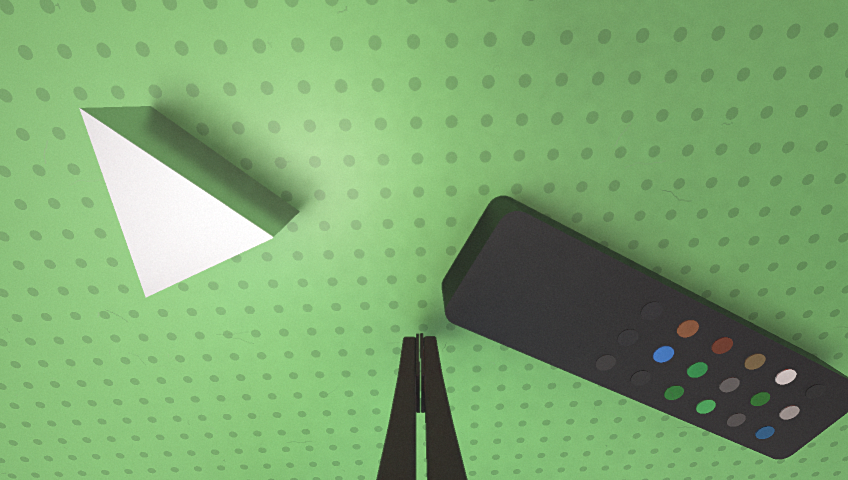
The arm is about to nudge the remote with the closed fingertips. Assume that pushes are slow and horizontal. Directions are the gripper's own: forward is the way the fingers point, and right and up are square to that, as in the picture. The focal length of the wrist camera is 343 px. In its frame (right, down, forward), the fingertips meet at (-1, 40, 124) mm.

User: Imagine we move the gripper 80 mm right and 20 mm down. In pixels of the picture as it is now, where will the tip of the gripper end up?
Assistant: (627, 387)

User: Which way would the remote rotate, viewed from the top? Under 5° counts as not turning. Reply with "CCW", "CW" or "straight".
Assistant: straight
